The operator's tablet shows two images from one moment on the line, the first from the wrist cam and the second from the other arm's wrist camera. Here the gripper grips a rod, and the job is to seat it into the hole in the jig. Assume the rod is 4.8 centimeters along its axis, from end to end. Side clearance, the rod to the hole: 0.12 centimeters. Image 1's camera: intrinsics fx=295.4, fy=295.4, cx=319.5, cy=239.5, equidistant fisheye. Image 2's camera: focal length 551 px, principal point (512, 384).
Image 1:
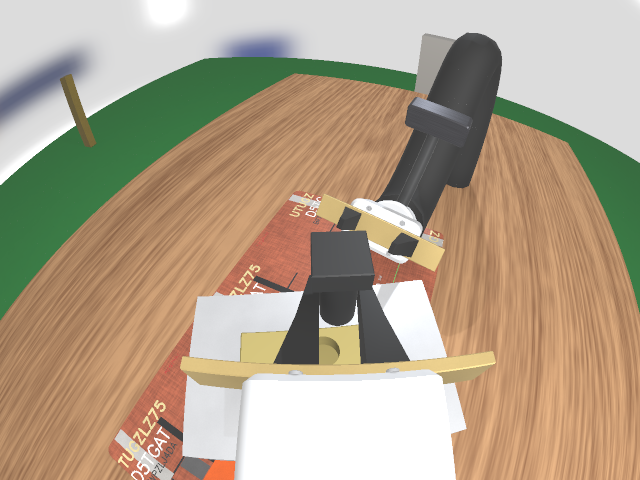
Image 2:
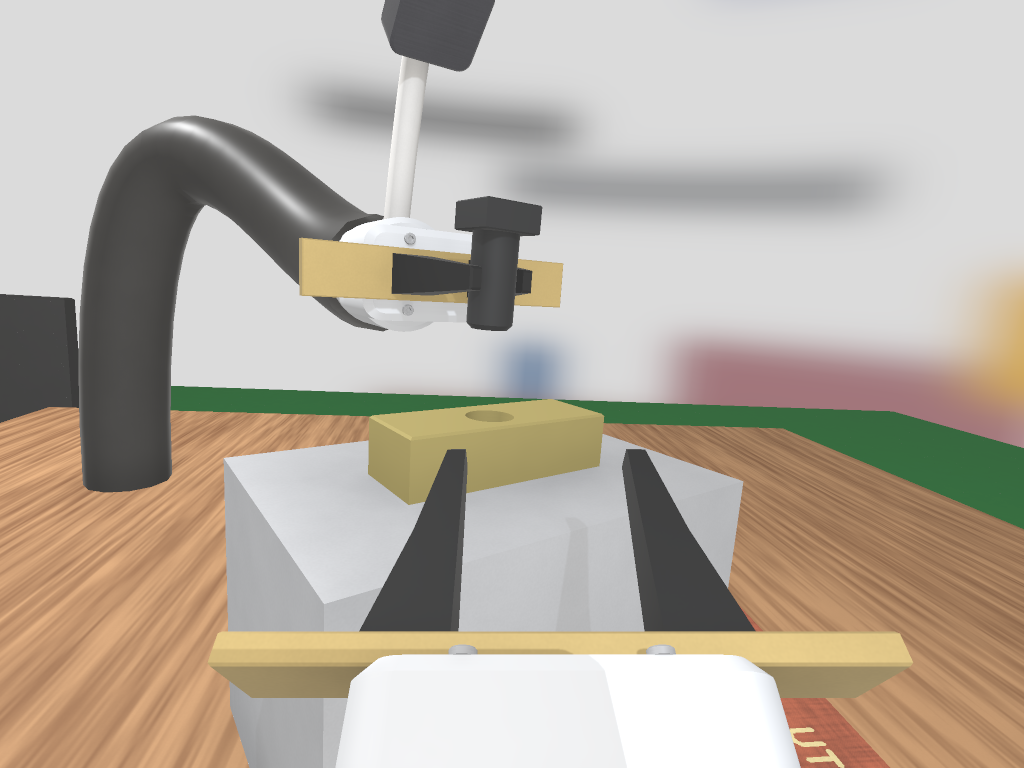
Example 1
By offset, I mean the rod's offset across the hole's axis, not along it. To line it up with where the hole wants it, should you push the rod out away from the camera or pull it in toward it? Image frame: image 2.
Push out
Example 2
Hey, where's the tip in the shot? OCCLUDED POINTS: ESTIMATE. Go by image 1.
(337, 312)
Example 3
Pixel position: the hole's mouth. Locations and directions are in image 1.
(323, 351)
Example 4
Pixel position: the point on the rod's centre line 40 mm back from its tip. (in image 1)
(340, 263)
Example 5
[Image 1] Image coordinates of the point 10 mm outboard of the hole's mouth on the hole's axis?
(323, 345)
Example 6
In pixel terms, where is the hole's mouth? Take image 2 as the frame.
(489, 416)
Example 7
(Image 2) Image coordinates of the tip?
(489, 329)
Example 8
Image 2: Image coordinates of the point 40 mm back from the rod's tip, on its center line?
(497, 223)
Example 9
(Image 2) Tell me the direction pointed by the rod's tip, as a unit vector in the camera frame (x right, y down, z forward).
[-0.08, 0.98, 0.18]
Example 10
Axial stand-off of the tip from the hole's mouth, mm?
37 mm
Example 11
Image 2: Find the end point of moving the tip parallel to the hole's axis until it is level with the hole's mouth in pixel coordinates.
(483, 421)
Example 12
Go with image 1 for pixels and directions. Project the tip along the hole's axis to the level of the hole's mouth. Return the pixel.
(334, 340)
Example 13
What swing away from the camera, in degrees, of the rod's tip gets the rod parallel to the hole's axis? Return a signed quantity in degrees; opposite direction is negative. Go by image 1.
0.9
